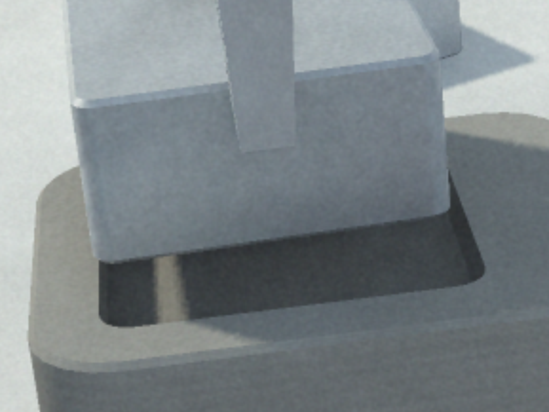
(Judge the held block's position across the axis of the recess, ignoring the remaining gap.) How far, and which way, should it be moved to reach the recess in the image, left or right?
2 mm right
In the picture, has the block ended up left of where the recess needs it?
Yes
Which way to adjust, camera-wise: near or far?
Near.
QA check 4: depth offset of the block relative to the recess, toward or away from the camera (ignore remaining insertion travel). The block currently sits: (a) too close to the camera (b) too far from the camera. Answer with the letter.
b
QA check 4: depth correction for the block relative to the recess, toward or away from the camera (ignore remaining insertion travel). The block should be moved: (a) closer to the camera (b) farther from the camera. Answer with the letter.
a
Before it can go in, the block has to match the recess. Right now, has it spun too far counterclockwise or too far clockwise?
counterclockwise
